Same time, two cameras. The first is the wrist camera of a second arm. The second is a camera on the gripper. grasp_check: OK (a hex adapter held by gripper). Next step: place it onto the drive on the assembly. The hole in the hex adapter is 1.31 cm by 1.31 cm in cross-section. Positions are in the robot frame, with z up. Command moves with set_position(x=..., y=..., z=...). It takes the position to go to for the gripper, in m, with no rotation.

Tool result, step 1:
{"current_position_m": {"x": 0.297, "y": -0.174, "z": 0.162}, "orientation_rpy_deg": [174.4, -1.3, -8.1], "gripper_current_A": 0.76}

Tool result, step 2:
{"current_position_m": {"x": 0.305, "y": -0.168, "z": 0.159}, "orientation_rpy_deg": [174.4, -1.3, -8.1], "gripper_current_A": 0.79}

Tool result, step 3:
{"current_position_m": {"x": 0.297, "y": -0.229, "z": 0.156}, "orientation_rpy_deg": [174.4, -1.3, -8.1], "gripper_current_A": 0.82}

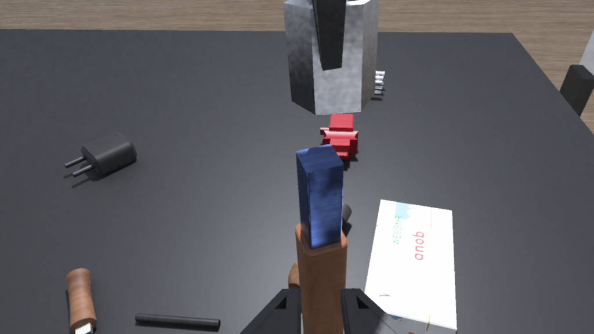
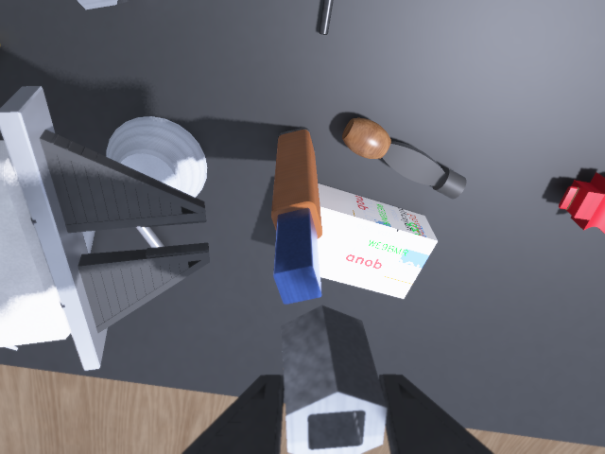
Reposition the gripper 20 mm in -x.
set_position(x=0.277, y=-0.229, z=0.156)
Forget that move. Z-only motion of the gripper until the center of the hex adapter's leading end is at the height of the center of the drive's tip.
set_position(x=0.297, y=-0.229, z=0.138)
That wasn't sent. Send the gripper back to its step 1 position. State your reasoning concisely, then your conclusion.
Now at {"x": 0.297, "y": -0.229, "z": 0.156}
Move by {"x": 0.000, "y": 0.055, "z": 0.006}
x: 0.297 + 0.000 = 0.297
y: -0.229 + 0.055 = -0.174
z: 0.156 + 0.006 = 0.162
Answer: set_position(x=0.297, y=-0.174, z=0.162)
